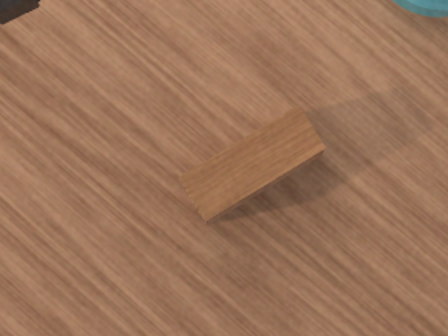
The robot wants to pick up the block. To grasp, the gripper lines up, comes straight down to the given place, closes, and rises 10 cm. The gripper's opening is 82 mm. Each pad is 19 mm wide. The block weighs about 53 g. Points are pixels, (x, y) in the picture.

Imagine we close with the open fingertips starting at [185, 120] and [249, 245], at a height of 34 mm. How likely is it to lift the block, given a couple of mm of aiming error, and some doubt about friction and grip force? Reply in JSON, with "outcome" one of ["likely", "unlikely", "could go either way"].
{"outcome": "could go either way"}
